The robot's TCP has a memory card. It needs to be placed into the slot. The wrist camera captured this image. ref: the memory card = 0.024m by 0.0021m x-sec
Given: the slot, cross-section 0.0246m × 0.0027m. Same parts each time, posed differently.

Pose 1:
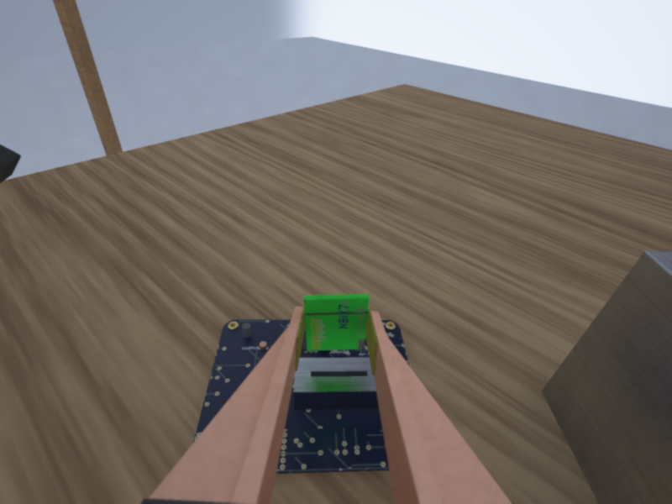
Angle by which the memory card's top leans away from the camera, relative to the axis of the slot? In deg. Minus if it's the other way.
-3
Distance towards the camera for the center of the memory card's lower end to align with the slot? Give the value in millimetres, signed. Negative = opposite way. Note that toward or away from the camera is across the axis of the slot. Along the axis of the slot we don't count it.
5
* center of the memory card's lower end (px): (335, 348)
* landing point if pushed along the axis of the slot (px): (334, 362)

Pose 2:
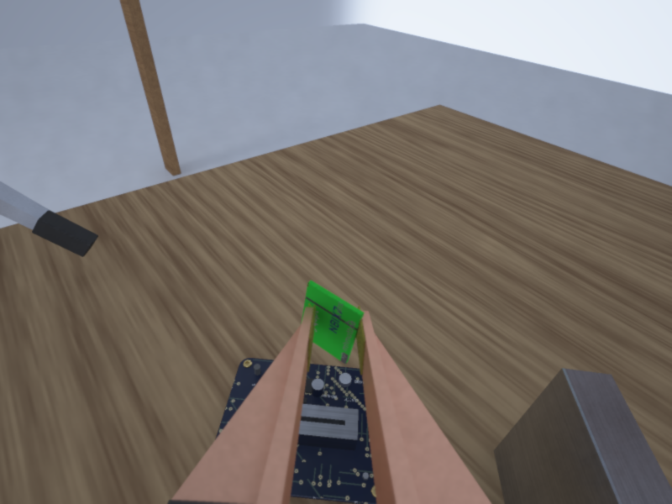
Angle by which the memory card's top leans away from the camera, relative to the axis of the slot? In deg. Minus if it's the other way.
-1
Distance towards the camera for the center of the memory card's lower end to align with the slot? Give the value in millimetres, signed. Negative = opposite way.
0
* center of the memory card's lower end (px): (323, 347)
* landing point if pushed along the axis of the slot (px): (319, 420)
